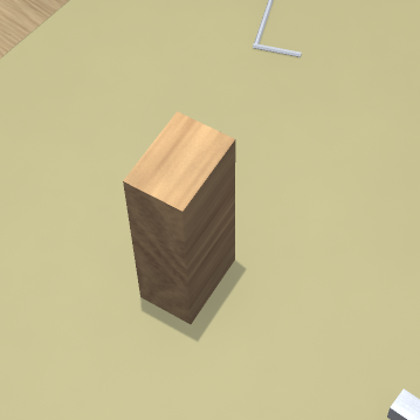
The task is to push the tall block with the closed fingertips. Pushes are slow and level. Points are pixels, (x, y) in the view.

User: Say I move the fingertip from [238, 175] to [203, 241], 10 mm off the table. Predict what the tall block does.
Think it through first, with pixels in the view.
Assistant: In the view, it goes mostly down.
The center of mass is at [184, 224]. Projected to the push's height, it's at [187, 268].
The push's line passes through the center of mass.
Pushing down, through the center of mass, slides it with almost no turn.
Answer: It slides along with almost no turn.
